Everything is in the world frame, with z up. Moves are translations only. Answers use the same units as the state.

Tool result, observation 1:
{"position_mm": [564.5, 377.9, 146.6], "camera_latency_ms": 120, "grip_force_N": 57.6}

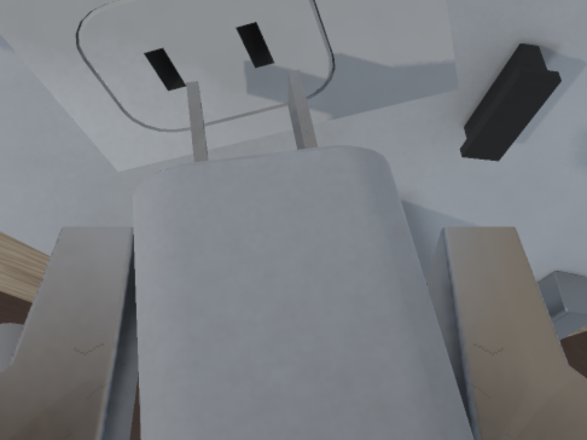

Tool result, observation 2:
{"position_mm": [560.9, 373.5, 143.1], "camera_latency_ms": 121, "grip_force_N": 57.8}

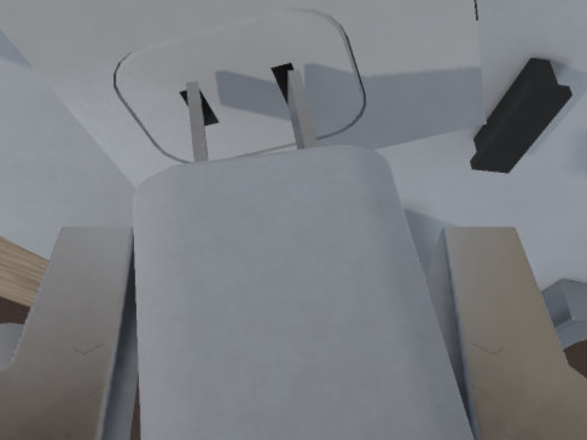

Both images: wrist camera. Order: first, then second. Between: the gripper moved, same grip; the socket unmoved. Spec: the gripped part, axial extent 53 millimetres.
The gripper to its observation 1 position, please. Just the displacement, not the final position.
[3.6, 4.4, 3.5]
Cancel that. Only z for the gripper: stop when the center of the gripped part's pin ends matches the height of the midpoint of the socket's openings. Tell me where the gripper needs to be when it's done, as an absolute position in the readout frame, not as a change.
[560.9, 373.5, 140.7]
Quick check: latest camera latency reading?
121 ms
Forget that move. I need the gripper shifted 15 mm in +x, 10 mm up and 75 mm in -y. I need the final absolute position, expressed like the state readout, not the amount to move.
[575.9, 298.5, 153.1]
